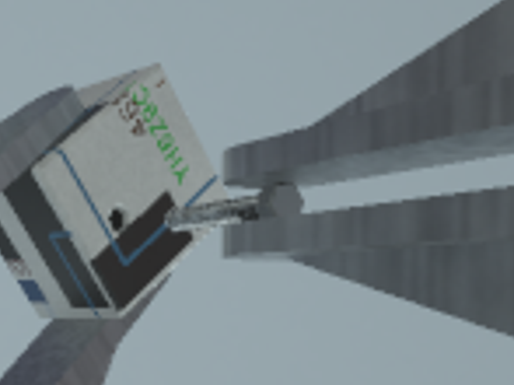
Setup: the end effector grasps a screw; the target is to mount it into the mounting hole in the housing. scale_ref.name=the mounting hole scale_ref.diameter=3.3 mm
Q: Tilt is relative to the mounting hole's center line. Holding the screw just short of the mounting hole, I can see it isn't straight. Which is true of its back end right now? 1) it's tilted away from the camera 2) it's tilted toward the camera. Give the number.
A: 2
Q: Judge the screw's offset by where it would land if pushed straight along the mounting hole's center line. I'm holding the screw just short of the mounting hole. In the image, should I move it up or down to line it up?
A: up
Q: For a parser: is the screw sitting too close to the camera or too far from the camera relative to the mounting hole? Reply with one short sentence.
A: It is too far from the camera.
